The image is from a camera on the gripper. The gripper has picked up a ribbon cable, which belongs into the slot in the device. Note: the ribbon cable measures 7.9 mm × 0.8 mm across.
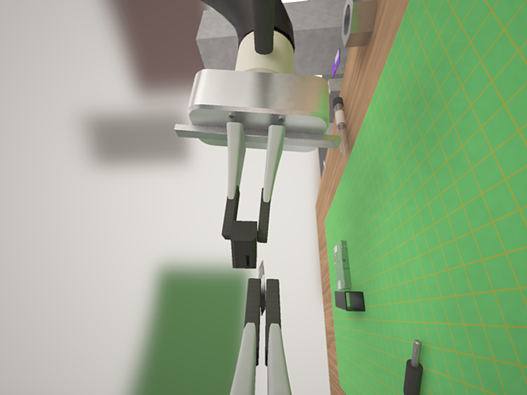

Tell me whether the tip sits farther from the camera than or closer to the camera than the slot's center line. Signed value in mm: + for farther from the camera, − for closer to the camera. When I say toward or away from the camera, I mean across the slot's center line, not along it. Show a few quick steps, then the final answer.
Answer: Tip at (260, 265), slot at (247, 261)
Gap along the axis ≈ 5.4 mm
Pushed straight in, it lands at (261, 258)
Its miss has a component of 3.9 px closer to the camera
Scale that way ≈ 1.21 px/mm
Offset = 3.9 / 1.21 = 3.2 mm
=> -3.2
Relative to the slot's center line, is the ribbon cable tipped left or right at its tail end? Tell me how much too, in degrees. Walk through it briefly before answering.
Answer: Tip at (260, 265)
20 mm back along its center line: (262, 294)
If it were straight, that would be at (259, 294)
The difference has a component of 3.2 px right
At about 1.97 px/mm, that's 3.2 / 1.97 = 1.6 mm
Its tail end leans asin(1.6 / 20) = 5° that way, so its tip points left
=> Right, 5°
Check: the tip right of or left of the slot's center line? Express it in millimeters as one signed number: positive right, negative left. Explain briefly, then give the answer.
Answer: Tip at (260, 265), slot at (247, 261)
Gap along the axis ≈ 5.4 mm
Pushed straight in, it lands at (261, 258)
Its miss has a component of 12.9 px right
Scale that way ≈ 1.67 px/mm
Offset = 12.9 / 1.67 = 7.7 mm
=> 7.7
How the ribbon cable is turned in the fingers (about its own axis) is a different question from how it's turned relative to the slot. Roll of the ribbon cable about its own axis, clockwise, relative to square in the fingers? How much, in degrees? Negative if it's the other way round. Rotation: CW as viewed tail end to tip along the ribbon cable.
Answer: 16
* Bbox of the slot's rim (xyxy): [246, 255, 249, 266]
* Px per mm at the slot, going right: 1.7
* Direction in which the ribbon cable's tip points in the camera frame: [-0.05, -0.52, 0.85]
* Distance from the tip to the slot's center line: 8.4 mm
